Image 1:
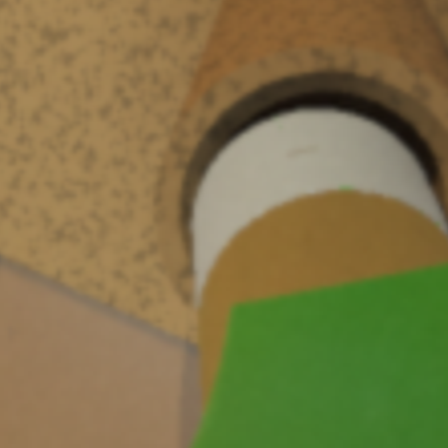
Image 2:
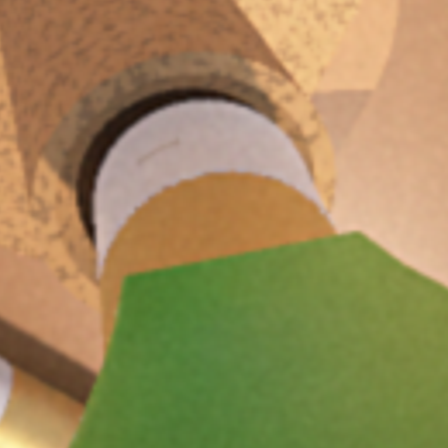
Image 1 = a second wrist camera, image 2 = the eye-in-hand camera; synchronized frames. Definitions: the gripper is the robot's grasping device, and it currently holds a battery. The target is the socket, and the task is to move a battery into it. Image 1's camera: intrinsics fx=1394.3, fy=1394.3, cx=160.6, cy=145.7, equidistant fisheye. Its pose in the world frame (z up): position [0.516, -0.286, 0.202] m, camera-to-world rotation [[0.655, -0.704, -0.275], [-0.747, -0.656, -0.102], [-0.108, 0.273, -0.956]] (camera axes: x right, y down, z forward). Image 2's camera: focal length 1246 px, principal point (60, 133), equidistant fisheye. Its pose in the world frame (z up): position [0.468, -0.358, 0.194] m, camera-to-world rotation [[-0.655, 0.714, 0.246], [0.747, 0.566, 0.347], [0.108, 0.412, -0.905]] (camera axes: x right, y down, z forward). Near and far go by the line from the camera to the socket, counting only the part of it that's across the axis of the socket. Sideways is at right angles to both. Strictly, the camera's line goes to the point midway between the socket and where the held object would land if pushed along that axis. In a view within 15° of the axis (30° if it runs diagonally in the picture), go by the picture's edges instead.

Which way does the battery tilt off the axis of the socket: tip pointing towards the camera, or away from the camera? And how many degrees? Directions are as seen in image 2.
away, 6.4°
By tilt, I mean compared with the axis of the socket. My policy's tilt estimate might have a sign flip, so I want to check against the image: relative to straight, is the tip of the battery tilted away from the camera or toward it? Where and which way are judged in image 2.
The tip is tilted away from the camera.
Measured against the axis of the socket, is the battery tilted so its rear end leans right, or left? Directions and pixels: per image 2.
left
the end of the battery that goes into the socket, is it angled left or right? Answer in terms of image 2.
right
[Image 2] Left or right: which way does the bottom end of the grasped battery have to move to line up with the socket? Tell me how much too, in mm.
left, 1 mm
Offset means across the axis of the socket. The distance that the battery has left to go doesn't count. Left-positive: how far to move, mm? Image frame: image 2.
1 mm
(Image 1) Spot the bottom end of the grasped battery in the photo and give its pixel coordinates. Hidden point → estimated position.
(313, 223)
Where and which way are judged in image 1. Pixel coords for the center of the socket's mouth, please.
(326, 216)
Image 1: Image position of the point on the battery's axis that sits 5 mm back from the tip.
(319, 250)
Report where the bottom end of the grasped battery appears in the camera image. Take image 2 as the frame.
(202, 201)
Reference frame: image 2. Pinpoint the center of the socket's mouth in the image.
(187, 197)
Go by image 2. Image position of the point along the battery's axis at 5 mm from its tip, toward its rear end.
(208, 226)
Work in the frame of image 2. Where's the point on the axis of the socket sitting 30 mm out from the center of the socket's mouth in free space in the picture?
(276, 407)
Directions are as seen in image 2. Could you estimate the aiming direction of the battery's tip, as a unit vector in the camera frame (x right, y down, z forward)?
[0.00, -0.35, 0.94]
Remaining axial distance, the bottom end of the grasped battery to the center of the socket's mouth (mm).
1 mm
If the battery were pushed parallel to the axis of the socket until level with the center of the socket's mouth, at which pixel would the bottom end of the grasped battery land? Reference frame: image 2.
(199, 195)
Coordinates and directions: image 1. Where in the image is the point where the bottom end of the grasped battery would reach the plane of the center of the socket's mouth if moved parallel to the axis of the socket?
(313, 217)
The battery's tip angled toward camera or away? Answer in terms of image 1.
toward
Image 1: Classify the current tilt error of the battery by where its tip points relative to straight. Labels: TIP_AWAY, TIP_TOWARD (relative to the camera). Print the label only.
TIP_TOWARD
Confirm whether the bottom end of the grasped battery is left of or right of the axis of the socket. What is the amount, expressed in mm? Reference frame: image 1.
left, 1 mm
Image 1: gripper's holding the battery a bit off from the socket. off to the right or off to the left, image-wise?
to the left
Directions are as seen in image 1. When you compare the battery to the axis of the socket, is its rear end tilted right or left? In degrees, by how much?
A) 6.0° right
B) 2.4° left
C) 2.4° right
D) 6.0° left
A
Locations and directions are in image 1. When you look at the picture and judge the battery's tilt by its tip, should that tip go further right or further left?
The tip should go further right.
